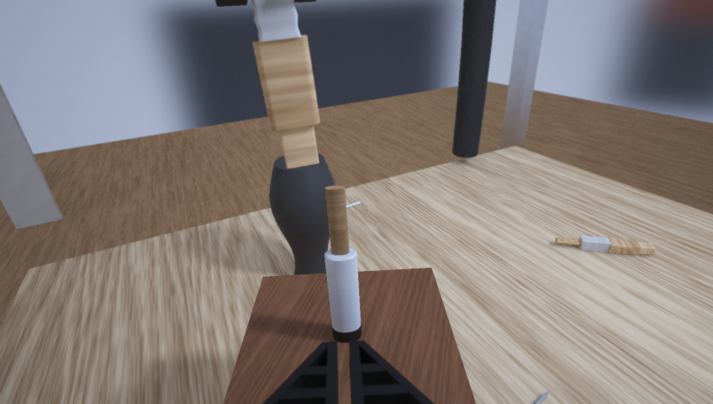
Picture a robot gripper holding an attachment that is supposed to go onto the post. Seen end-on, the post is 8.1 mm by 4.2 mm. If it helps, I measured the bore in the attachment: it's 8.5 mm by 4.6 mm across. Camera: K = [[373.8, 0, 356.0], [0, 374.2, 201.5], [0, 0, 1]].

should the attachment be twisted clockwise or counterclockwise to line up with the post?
clockwise
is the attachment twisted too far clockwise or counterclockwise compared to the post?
counterclockwise
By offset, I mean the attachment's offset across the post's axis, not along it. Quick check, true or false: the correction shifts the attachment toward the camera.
False
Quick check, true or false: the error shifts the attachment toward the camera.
True
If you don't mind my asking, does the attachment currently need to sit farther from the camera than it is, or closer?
farther
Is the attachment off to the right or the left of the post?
It's off to the left.
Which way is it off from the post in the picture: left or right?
Left
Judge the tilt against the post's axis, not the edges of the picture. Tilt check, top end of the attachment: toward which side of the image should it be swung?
Right
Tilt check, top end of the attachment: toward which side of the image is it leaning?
Left
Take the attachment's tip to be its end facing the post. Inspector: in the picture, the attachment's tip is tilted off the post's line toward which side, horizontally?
Right
